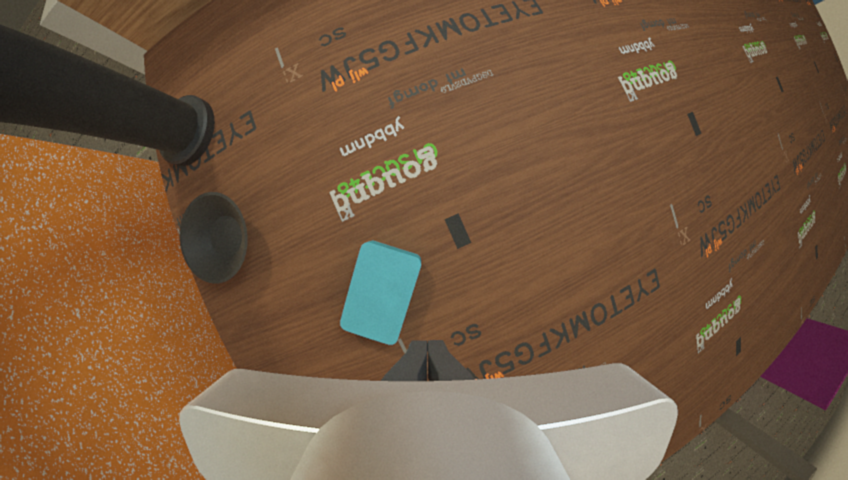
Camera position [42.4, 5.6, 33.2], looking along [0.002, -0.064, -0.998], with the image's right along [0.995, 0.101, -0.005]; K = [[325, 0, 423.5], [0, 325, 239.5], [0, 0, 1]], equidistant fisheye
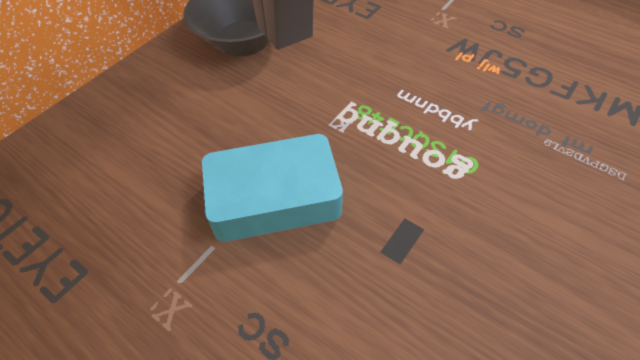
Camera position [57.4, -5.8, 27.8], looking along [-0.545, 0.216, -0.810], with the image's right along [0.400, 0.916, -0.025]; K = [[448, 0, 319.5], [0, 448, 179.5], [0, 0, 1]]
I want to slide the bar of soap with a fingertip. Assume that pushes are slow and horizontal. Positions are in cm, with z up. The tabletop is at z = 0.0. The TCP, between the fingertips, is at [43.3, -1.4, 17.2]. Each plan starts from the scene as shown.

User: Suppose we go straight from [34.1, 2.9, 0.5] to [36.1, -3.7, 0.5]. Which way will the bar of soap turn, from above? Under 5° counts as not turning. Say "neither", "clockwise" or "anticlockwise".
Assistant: anticlockwise

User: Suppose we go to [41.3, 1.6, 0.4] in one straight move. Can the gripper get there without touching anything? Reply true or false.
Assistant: false

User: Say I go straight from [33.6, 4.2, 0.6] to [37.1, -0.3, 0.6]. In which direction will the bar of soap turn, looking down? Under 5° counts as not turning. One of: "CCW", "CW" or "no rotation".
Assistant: CW

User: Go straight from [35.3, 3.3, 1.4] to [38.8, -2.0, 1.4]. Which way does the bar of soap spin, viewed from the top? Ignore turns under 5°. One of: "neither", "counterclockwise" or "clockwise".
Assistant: clockwise

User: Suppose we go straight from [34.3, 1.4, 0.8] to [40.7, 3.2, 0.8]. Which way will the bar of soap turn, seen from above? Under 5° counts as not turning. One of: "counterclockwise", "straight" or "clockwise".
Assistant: clockwise

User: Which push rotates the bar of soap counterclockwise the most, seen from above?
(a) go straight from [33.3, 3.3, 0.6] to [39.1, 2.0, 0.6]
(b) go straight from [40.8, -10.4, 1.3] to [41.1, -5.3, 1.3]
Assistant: (b)

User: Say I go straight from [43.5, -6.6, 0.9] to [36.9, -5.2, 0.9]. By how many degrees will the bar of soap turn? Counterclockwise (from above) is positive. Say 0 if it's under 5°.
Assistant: -44

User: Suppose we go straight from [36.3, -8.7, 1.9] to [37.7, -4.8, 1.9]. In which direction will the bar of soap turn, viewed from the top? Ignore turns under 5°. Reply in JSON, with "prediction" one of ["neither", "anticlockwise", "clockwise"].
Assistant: {"prediction": "neither"}

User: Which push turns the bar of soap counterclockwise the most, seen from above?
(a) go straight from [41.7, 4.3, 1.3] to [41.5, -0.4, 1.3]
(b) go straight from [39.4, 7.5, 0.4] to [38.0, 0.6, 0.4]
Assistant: (b)

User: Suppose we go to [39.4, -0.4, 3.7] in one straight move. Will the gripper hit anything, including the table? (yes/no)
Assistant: no
